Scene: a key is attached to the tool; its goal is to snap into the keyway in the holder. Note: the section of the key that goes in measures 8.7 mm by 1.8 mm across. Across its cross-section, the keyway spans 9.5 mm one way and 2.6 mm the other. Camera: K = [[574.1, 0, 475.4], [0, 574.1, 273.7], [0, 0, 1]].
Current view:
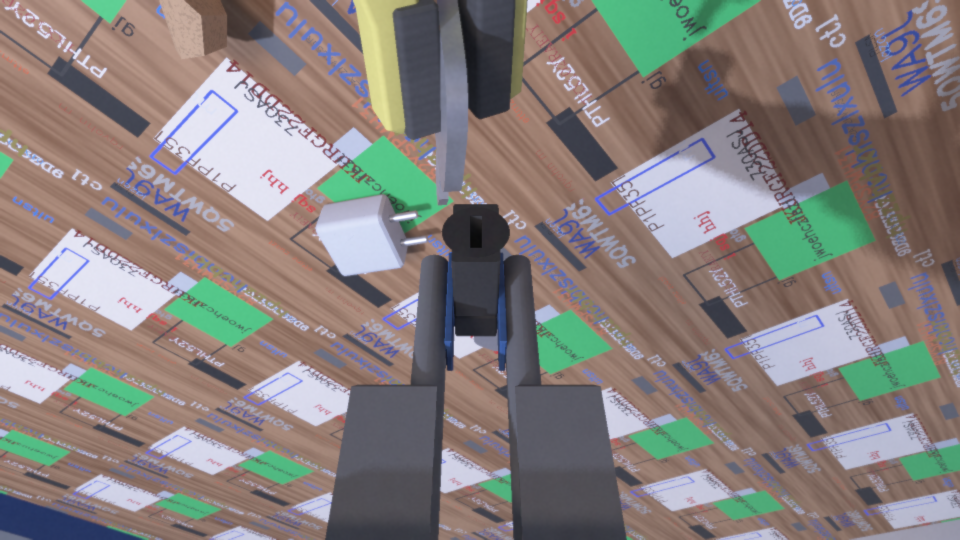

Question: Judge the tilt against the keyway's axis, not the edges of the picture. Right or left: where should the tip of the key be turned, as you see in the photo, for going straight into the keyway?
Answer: right

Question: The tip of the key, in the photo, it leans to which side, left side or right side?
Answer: left

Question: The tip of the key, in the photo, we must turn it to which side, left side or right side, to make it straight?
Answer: right

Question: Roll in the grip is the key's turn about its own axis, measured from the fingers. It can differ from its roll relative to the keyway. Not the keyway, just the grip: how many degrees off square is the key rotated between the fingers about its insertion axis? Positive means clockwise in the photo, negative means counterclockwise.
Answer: 19°

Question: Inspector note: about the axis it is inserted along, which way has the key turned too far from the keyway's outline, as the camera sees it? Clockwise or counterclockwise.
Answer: counterclockwise

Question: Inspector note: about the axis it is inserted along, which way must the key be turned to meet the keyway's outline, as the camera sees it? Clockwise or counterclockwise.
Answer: clockwise

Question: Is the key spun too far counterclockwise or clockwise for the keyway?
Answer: Counterclockwise

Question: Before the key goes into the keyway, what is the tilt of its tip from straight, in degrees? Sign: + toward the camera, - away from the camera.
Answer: -15°

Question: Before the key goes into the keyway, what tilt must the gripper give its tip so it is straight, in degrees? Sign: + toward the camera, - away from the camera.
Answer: +15°

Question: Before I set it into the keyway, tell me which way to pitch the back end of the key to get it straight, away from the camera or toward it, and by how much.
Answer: Away from the camera by 15°

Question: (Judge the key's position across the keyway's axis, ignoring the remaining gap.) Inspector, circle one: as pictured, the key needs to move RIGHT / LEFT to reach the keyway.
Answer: Right

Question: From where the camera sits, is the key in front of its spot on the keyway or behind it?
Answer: behind

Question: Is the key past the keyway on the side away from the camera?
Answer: Yes

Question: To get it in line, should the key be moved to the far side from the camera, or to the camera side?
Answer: To the camera side, 2.4 mm.
